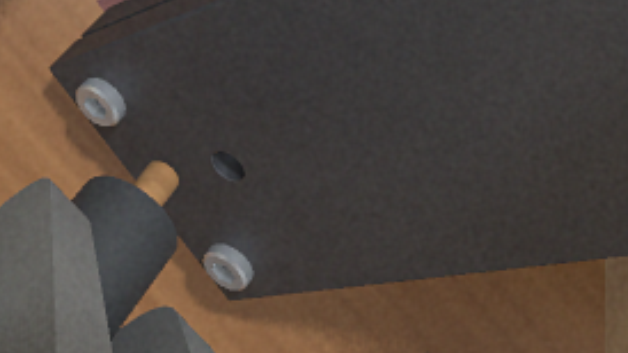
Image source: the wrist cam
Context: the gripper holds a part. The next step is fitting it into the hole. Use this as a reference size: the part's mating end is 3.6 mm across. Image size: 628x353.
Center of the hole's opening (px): (227, 166)
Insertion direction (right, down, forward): [0.59, -0.59, 0.55]
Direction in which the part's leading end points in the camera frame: [0.56, -0.60, 0.57]
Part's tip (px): (164, 174)
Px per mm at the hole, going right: 9.8
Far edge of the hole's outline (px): (221, 174)
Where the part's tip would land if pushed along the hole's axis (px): (200, 131)
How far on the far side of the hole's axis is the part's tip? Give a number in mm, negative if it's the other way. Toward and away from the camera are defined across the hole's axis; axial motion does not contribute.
-2
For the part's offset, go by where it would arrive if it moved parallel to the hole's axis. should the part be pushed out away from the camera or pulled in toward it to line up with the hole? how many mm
pushed out away from the camera, 2 mm
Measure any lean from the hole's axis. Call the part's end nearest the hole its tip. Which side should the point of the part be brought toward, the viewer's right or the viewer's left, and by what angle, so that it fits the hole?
The viewer's right, 2°
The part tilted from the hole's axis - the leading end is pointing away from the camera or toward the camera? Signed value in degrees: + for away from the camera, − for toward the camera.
+1
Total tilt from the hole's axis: 2°
